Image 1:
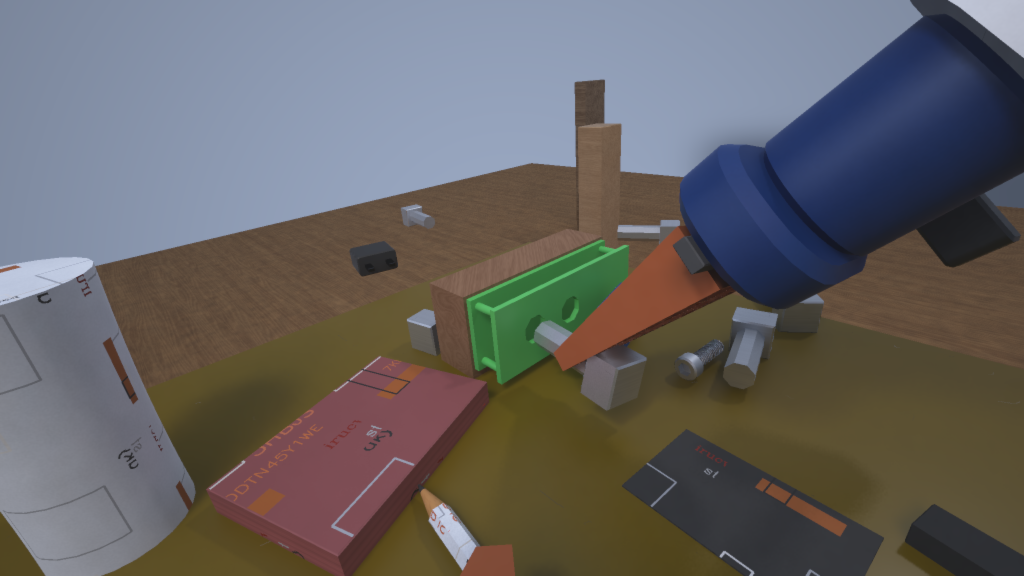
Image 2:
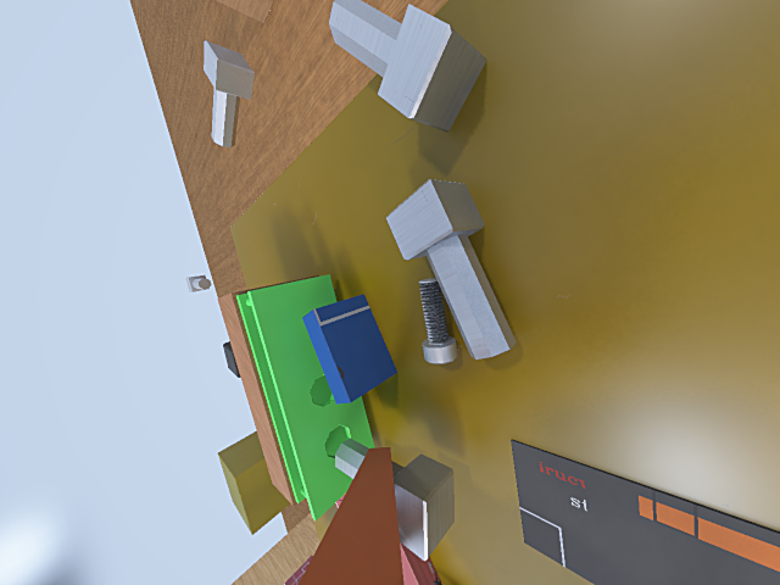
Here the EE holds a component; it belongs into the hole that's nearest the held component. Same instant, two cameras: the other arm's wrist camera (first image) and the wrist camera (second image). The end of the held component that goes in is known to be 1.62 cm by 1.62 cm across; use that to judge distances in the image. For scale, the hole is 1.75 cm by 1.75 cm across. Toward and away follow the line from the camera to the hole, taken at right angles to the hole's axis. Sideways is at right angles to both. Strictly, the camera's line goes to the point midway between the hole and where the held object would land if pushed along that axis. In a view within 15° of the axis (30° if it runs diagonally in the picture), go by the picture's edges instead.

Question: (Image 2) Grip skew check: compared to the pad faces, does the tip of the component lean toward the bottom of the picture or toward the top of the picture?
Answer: up
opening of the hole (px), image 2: [338, 441]
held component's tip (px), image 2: [346, 454]
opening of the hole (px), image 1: [535, 329]
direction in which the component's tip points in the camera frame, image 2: [-0.75, 0.01, 0.66]
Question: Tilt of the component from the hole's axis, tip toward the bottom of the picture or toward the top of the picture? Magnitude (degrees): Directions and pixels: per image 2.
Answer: up, 1°
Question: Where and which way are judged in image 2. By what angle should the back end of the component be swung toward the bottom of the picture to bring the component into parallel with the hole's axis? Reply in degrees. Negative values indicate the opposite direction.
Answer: -1
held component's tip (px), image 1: [544, 333]
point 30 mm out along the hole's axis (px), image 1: [572, 345]
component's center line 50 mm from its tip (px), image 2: [413, 495]
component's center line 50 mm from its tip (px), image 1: [605, 370]
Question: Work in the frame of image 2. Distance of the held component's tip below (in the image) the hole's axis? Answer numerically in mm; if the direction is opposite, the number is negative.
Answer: 3.8
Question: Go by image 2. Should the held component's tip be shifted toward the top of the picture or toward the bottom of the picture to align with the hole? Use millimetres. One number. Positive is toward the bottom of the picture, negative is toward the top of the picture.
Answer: -3.8
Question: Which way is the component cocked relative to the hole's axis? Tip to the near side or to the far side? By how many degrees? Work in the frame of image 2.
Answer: near side, 7°
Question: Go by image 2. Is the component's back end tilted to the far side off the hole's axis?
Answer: yes
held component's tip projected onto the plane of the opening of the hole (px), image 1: [532, 327]
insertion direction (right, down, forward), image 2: [-0.69, 0.11, 0.71]
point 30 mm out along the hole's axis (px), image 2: [368, 457]
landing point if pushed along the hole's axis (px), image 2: [336, 448]
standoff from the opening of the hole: 10.3 mm
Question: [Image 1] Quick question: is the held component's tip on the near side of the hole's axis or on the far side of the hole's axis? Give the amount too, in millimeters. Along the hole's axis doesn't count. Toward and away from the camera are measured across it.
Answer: near side, 3.9 mm
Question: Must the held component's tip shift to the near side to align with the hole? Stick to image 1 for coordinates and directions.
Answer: no
